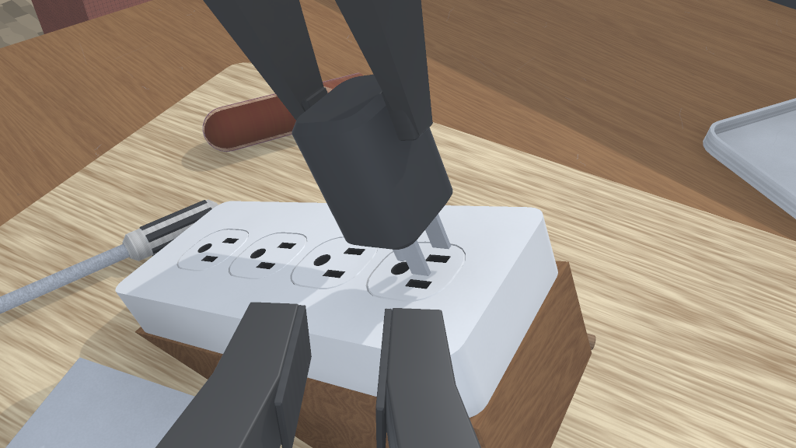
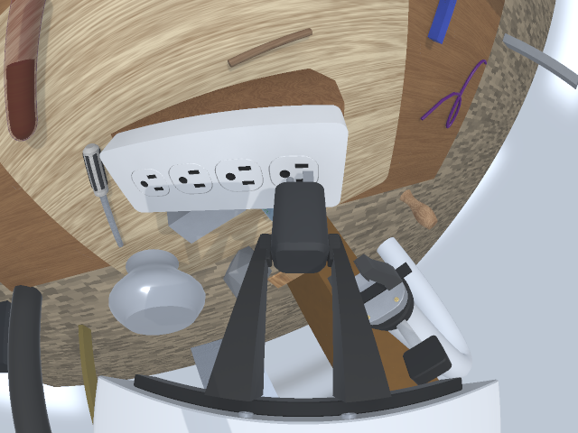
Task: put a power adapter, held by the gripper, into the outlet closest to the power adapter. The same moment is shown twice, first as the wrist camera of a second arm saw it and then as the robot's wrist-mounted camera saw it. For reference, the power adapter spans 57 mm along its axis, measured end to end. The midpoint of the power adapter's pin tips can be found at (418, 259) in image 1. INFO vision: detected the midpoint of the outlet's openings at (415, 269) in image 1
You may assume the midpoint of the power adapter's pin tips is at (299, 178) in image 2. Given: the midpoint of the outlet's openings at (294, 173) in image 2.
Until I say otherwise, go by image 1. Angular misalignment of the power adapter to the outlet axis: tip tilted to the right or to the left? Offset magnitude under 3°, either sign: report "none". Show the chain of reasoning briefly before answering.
Tip at (418, 259)
50 mm back along its center line: (357, 119)
If it were straight, that would be at (361, 115)
The difference has a component of 4.7 px to the left
At about 3.66 px/mm, that's 4.7 / 3.66 = 1.3 mm
Its tail end leans asin(1.3 / 50) = 1° that way, so its tip points to the right
Answer: none
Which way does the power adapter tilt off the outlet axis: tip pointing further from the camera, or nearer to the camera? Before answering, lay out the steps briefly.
Tip at (418, 259)
50 mm back along its center line: (357, 119)
If it were straight, that would be at (361, 115)
The difference has a component of 1.6 px nearer to the camera
At about 1.14 px/mm, that's 1.6 / 1.14 = 1.4 mm
Its tail end leans asin(1.4 / 50) = 2° that way, so its tip points further from the camera
Answer: Further
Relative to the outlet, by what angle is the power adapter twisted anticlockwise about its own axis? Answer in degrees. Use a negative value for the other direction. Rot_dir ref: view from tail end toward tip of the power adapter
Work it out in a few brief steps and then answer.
Across its tip, its midline runs from (407, 274) to (430, 244)
Matched to the outlet, that would run from (407, 274) to (429, 244)
So it's rolled about 2° clockwise
Answer: -2
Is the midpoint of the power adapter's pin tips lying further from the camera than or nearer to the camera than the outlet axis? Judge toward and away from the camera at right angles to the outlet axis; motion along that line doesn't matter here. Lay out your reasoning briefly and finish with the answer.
Image 1: tip at (418, 259), outlet at (415, 269)
Image 2: tip at (299, 178), outlet at (294, 173)
Let g be the gap along the axis, d the offset away from image 1's camera, and s the offset to the right in image 1
s ≈ 2.3 mm
In image 1 it looks 2.6 mm out along the axis: 0.84 g + 0.55 d = 2.6
In image 2 it looks 3.2 mm out along the axis: 0.66 g - 0.51 d - 0.56 s = 3.2
Solving: g = 4.8 mm, d = -2.6 mm
Answer: Nearer
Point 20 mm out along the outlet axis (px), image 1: (394, 218)
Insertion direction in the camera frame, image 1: [0.34, 0.82, 0.47]
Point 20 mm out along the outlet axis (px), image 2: (293, 196)
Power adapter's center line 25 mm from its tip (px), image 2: (299, 210)
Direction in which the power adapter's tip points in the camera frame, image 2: [0.02, -0.81, 0.59]
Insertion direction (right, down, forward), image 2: [0.03, -0.78, 0.62]
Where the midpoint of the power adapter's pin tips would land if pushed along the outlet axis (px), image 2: (299, 173)
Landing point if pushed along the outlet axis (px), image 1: (423, 271)
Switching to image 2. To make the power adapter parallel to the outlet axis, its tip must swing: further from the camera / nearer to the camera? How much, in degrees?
Further, 2°
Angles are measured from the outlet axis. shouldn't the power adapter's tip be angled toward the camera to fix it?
no
